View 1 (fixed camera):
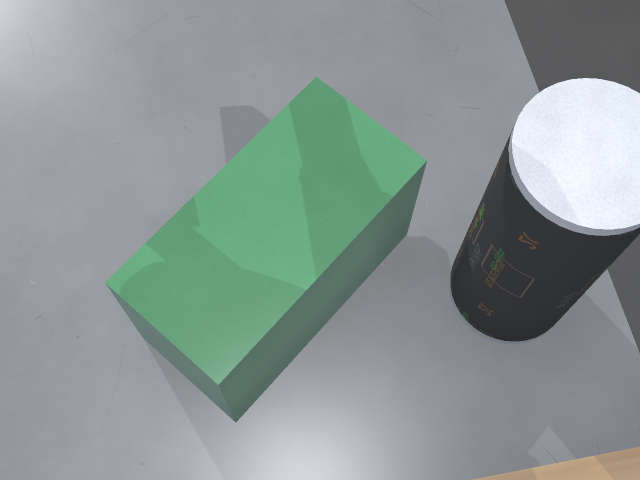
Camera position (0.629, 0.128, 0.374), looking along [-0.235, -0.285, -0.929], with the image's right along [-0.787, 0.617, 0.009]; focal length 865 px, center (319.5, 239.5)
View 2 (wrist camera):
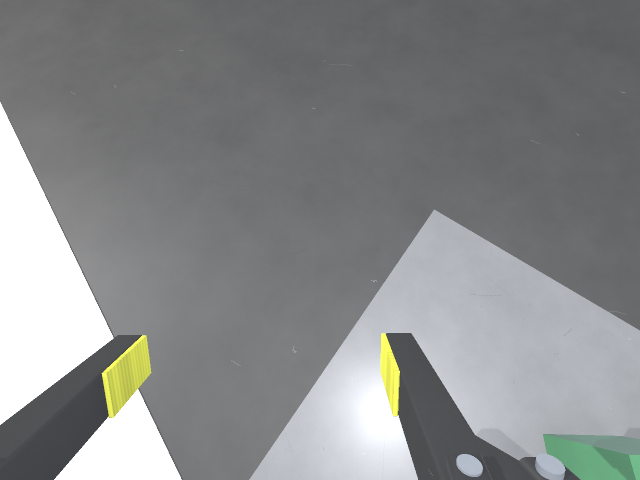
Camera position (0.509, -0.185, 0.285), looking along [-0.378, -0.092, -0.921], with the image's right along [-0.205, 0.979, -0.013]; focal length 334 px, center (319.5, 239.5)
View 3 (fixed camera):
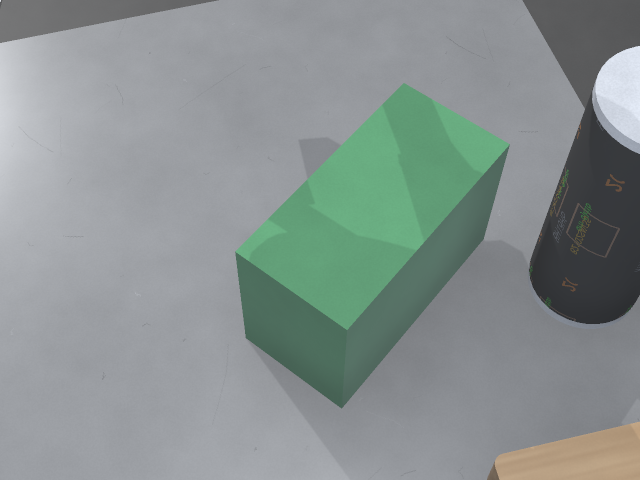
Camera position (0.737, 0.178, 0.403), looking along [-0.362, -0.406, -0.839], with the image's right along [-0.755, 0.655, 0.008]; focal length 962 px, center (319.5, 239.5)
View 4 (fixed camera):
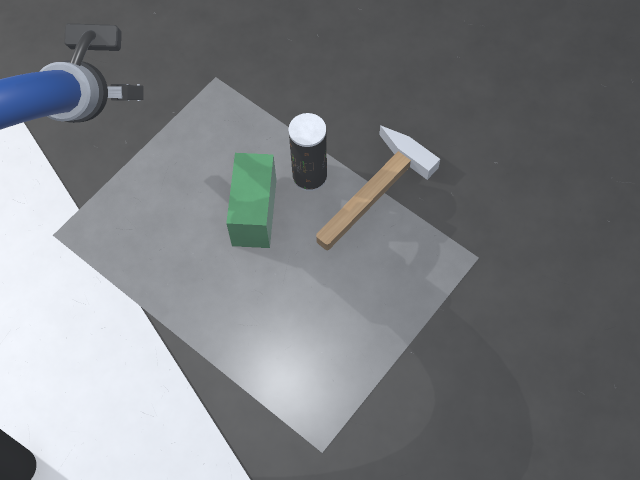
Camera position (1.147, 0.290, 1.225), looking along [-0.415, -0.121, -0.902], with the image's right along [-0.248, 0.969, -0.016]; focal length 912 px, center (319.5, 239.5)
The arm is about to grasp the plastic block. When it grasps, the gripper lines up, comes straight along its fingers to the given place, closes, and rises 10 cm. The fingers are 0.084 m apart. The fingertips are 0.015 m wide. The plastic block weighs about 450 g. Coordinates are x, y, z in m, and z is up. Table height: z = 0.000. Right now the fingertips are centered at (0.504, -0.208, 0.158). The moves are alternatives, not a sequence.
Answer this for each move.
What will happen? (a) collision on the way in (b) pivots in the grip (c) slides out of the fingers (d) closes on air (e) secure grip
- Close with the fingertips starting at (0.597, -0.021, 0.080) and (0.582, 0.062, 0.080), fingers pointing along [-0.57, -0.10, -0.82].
c
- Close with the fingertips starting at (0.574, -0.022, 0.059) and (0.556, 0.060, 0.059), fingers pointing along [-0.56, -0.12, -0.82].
e
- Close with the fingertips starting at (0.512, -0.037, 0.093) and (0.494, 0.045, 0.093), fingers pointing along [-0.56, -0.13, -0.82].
d
